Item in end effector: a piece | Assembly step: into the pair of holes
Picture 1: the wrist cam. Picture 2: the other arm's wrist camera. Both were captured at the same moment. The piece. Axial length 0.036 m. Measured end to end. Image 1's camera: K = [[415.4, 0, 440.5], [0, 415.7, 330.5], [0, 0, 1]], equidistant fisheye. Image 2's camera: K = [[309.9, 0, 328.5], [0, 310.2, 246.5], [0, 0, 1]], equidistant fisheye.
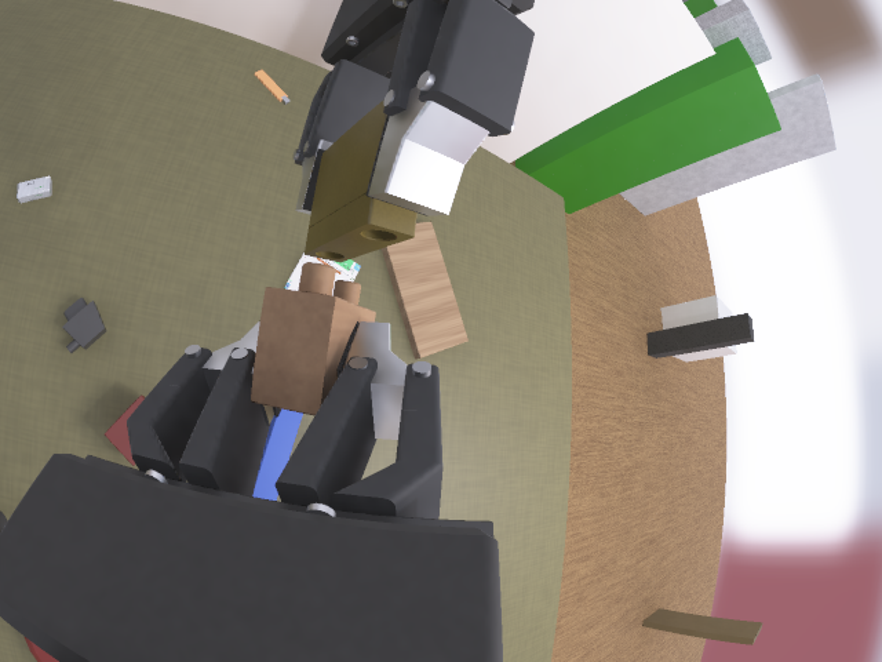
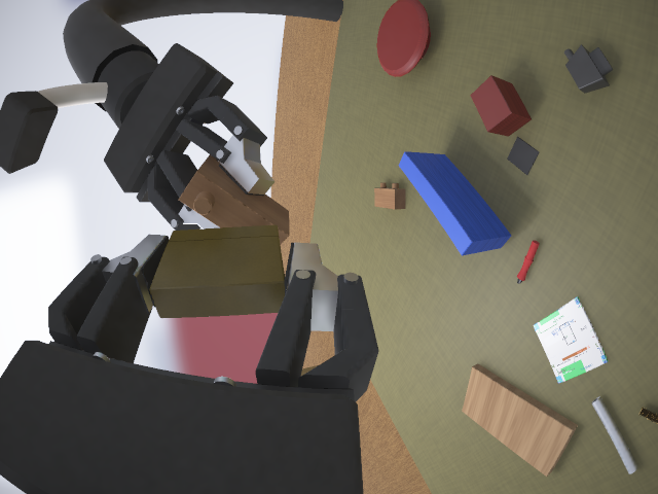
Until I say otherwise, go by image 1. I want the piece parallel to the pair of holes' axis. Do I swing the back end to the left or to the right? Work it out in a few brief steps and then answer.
Leading end at (335, 274)
30 mm back along its center line: (320, 374)
If it were straight, that would be at (325, 376)
The difference has a component of 4.6 px to the left
At about 3.36 px/mm, that's 4.6 / 3.36 = 1.4 mm
Its back end leans asin(1.4 / 30) = 3° that way, so its leading end points to the right
So: right

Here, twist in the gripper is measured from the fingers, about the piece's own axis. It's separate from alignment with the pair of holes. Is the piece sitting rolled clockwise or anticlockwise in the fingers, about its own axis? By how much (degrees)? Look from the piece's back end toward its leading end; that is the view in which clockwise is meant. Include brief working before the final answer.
Across its leading end, its midline runs from (322, 273) to (349, 276)
Square in the fingers, that would run from (322, 273) to (349, 276)
So it's rolled about 0°
So: 0°

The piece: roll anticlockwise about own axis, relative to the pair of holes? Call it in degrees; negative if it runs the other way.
39

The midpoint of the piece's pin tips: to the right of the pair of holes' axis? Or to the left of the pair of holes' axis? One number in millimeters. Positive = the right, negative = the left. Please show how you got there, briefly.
Leading end at (335, 274), pair of holes at (351, 246)
Gap along the axis ≈ 8.9 mm
Pushed straight in, it lands at (339, 246)
Its miss has a component of 11.9 px to the left
Scale that way ≈ 3.31 px/mm
Offset = 11.9 / 3.31 = 3.6 mm
So: -3.6

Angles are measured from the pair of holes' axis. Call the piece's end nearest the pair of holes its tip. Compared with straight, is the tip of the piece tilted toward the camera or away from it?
The tip is tilted 4° toward the camera.
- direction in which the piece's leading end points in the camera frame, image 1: [0.15, -0.99, 0.02]
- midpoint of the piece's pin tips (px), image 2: (231, 226)
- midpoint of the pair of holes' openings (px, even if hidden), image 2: (225, 241)
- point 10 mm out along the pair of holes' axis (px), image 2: (226, 230)
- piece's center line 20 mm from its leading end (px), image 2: (237, 207)
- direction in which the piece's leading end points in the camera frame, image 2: [0.12, 0.55, -0.83]
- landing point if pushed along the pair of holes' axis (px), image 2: (230, 236)

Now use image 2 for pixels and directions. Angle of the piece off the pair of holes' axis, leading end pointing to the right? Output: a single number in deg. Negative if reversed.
-5

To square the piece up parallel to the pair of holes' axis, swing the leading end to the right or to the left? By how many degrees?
right, 5°
